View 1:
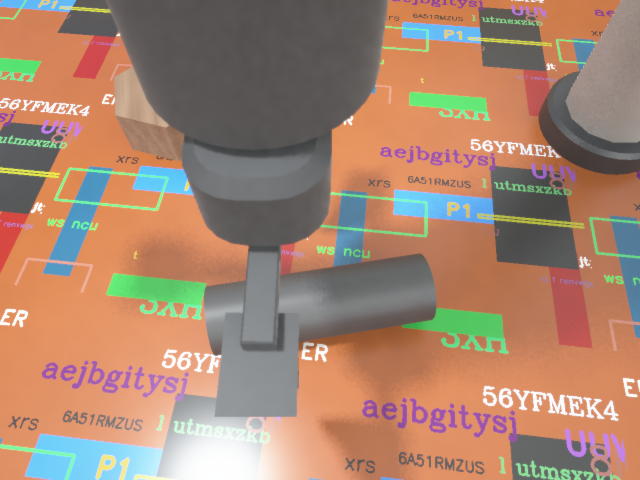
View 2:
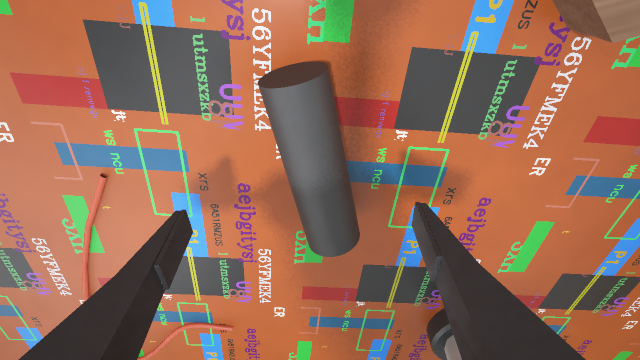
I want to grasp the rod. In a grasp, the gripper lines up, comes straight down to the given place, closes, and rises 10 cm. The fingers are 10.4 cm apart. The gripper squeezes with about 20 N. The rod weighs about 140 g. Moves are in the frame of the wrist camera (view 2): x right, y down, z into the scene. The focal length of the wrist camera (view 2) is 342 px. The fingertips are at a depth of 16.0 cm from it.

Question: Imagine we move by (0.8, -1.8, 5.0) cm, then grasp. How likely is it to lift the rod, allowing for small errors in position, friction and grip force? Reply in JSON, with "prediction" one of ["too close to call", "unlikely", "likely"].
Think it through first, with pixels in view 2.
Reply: Open fingertips: (233, 182) and (403, 176)
Their height above the table: 3.5 cm
Way in: clear.
The fingers overlap it by 0.5 cm from their tips.
They meet a corner or a slope.
That's too steep for friction to hold.
Answer: {"prediction": "unlikely"}
